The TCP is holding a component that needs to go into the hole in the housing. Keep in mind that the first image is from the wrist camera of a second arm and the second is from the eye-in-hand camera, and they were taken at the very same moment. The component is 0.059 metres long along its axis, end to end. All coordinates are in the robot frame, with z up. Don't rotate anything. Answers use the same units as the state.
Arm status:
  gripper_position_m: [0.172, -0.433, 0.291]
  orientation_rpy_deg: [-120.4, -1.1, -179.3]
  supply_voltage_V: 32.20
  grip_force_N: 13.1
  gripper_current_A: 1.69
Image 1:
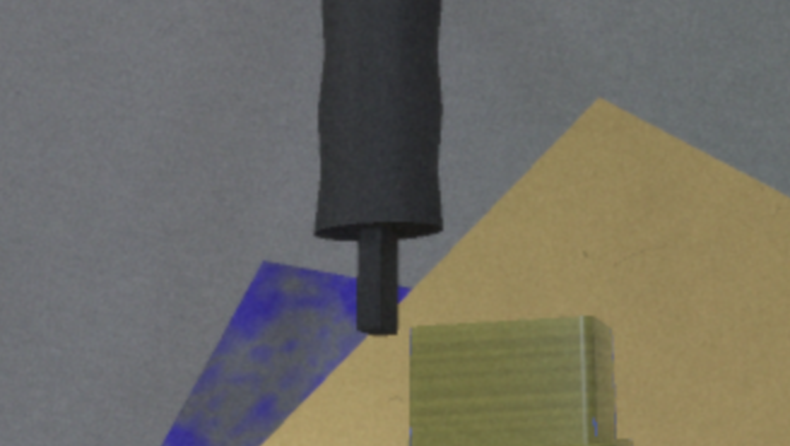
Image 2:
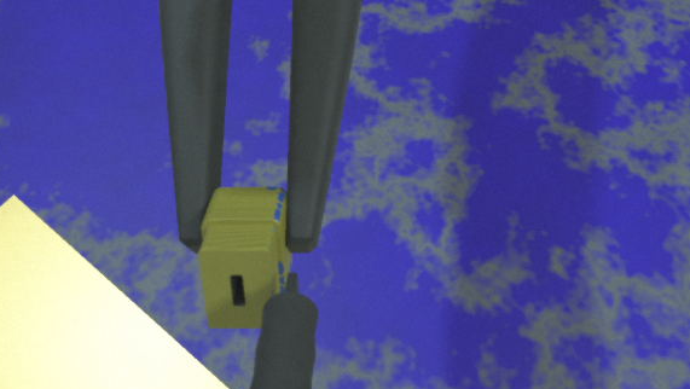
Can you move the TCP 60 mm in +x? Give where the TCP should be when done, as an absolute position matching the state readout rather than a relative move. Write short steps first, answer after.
Now at [0.172, -0.433, 0.291]
Move by [0.060, 0.000, 0.000]
x: 0.172 + 0.060 = 0.232
y: -0.433 + 0.000 = -0.433
z: 0.291 + 0.000 = 0.291
Final answer: [0.232, -0.433, 0.291]
